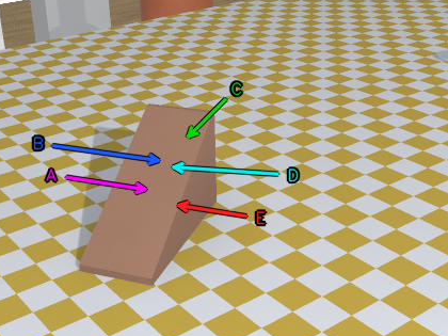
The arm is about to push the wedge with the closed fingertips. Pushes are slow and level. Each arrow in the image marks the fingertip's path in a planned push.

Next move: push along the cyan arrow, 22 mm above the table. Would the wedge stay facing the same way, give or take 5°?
No.
